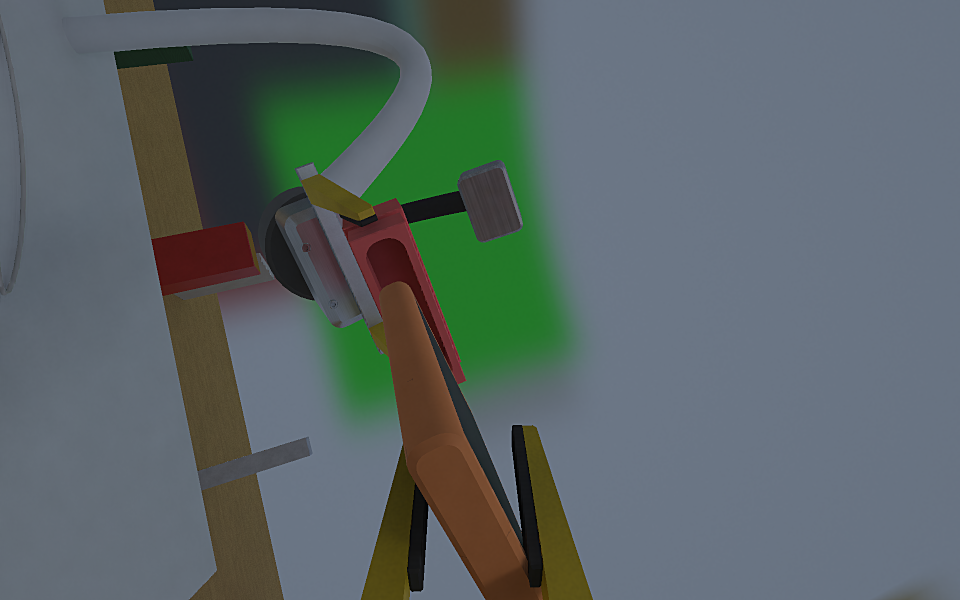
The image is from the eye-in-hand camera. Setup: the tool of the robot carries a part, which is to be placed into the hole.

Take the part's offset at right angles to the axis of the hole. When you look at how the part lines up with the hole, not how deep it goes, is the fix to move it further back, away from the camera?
No

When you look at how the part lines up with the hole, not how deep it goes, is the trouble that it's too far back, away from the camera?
Yes

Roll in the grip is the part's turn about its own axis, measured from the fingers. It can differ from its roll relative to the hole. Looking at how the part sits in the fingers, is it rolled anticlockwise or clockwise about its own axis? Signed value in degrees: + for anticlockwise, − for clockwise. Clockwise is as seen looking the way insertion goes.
21

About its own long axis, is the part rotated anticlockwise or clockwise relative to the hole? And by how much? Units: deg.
Anticlockwise, 4°

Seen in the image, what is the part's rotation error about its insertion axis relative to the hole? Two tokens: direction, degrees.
anticlockwise 4
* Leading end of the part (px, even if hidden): (428, 358)
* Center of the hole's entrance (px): (412, 317)
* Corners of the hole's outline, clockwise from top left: (360, 248), (399, 233), (456, 377), (423, 392)
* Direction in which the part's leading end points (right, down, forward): [-0.23, -0.33, 0.92]
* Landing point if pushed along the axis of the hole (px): (417, 329)
